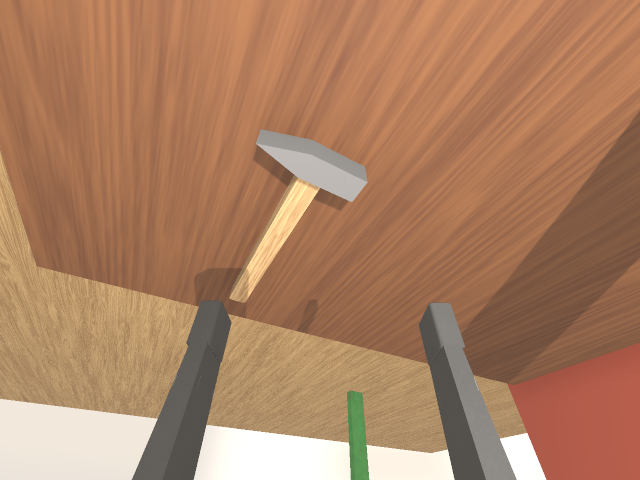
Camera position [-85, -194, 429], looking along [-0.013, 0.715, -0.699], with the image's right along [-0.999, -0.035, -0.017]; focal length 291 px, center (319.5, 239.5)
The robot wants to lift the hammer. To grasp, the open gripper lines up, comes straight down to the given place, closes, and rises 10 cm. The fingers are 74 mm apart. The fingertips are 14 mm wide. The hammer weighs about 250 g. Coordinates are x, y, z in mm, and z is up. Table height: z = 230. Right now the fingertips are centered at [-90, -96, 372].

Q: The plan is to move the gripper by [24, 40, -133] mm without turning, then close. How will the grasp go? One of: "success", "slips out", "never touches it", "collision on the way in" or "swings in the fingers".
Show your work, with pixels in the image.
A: Open fingertips: [247, 189] and [340, 190]
Their height above the table: 10 mm
Way in: a finger hits the hammer at [351, 191].
Answer: collision on the way in

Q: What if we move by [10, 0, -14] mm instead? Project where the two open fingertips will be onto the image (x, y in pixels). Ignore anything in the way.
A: [211, 280] and [390, 282]

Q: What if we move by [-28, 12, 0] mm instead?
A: [300, 329] and [481, 331]

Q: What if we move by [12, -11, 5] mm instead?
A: [182, 306] and [400, 308]

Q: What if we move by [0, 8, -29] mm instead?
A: [245, 266] and [403, 267]
